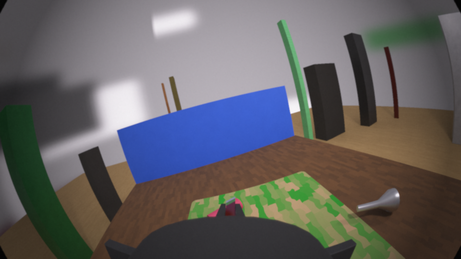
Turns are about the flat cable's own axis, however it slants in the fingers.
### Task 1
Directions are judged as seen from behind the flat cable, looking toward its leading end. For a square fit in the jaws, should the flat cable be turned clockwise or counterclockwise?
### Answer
clockwise
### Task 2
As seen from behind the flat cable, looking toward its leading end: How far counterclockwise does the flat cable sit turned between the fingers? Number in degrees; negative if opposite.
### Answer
31
